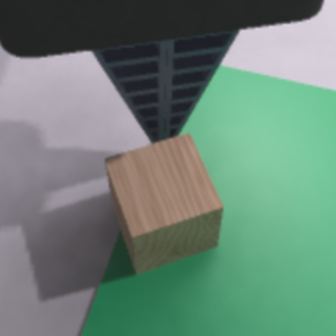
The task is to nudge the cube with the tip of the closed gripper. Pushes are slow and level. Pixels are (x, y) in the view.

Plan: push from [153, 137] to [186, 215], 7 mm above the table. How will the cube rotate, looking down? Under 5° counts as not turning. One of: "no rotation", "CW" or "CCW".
CW
